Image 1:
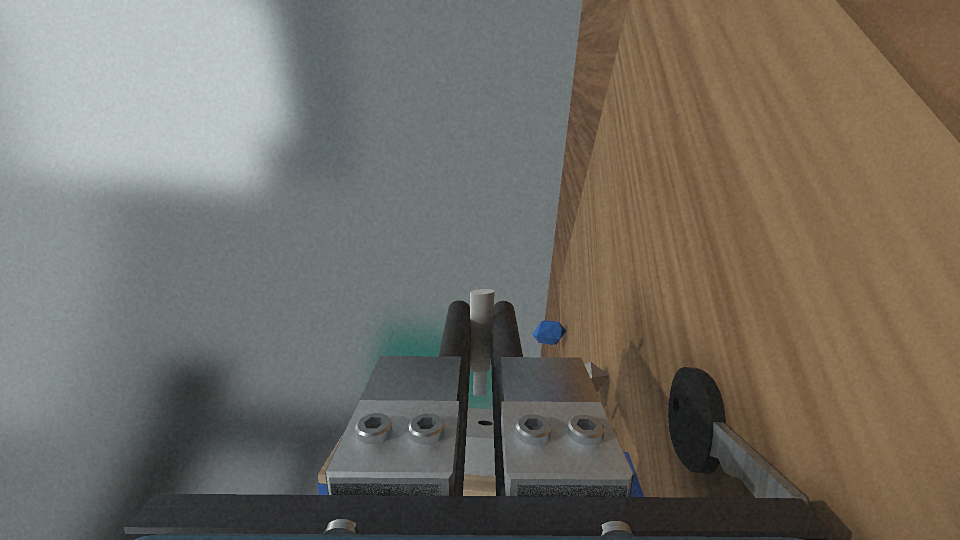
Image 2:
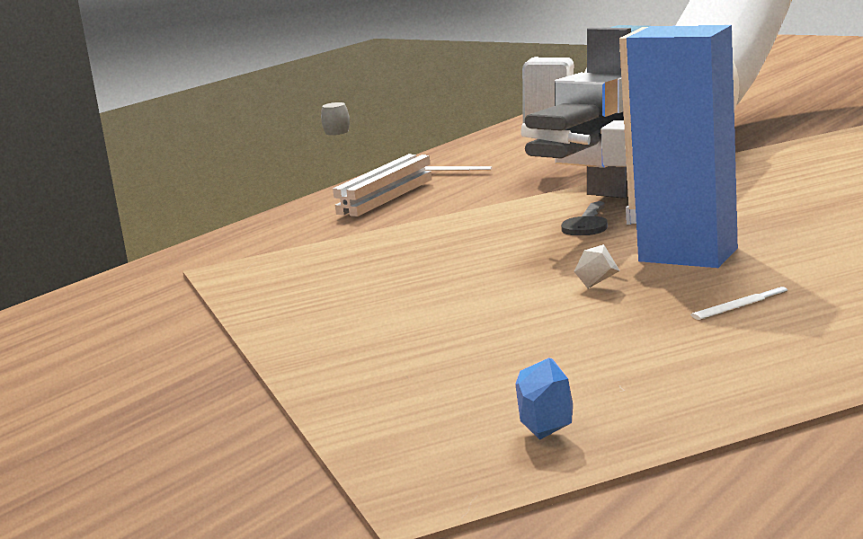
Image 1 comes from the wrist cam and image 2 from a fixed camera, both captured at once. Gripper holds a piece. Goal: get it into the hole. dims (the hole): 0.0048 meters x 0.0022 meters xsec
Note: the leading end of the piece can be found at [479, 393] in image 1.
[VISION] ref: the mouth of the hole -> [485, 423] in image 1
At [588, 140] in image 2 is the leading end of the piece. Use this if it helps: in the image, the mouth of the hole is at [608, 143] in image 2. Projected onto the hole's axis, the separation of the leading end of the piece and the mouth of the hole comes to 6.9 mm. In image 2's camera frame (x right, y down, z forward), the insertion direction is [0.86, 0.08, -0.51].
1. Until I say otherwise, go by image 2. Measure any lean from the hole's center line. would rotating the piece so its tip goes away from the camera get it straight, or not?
yes
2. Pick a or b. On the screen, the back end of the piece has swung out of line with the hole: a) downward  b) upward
b
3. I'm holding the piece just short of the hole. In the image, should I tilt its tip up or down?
Up
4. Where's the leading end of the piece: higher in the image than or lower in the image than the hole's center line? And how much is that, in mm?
higher, 1.1 mm
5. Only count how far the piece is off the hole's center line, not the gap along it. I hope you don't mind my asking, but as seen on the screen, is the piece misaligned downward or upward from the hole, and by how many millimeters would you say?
Upward, 1.1 mm
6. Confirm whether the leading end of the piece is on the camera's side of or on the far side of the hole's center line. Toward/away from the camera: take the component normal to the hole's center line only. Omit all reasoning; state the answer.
camera's side
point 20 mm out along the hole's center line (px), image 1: [488, 368]
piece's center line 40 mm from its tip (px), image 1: [481, 307]
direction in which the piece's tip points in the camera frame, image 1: [-0.02, 0.77, 0.64]
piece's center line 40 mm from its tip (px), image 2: [530, 131]
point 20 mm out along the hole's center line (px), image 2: [568, 141]
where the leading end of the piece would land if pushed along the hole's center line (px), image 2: [602, 140]
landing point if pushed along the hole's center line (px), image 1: [478, 411]
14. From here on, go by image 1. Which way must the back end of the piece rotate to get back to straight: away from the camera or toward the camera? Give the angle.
Away from the camera, 21.9°
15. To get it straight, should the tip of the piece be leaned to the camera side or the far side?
Lean it 21.9° to the camera side.
